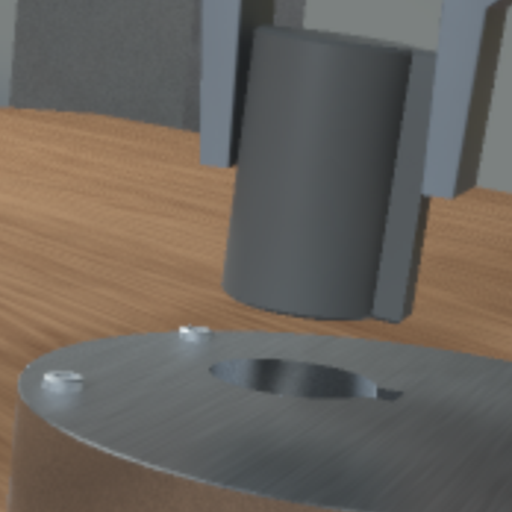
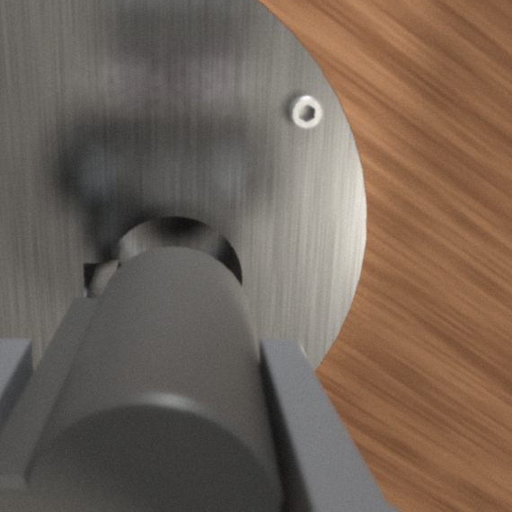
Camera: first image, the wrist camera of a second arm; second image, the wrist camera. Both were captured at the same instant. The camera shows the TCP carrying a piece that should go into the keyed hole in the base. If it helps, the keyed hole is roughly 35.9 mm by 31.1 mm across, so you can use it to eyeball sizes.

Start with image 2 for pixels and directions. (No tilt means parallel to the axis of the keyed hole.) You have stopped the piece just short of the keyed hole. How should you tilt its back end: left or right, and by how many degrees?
Right, 3°
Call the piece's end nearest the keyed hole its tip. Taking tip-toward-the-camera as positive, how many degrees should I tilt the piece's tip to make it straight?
3 degrees
